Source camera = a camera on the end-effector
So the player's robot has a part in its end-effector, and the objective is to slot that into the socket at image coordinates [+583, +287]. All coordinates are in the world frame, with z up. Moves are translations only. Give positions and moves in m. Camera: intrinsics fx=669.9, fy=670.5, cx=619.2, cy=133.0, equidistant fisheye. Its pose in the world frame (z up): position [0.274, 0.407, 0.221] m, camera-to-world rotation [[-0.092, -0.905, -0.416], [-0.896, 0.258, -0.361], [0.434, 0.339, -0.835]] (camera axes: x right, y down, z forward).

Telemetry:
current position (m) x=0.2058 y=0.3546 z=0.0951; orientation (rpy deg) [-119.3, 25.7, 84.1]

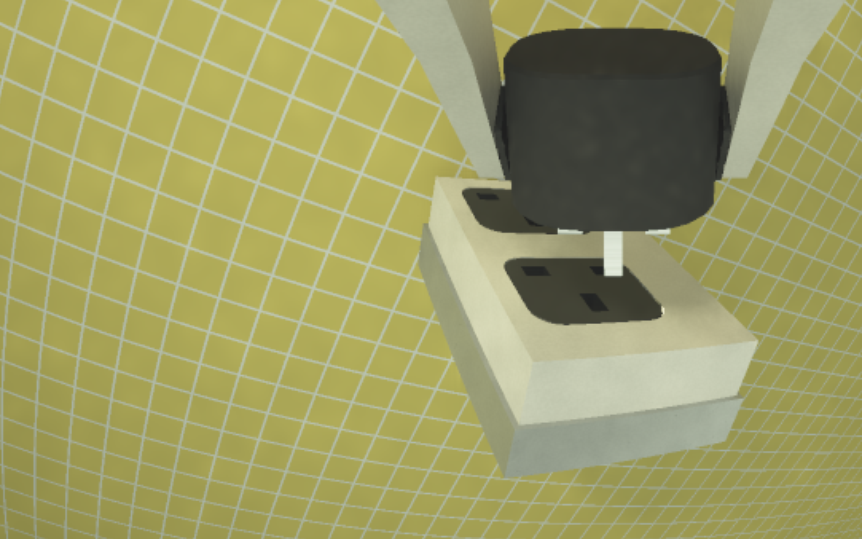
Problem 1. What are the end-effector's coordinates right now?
x=0.2058 y=0.3546 z=0.0951
